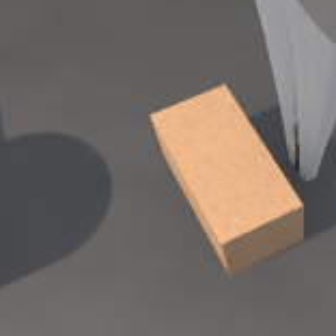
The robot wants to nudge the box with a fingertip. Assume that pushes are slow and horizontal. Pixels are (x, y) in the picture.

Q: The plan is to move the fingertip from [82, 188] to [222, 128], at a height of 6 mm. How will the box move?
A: It slides, and turns clockwise by about 40° (seen from above).
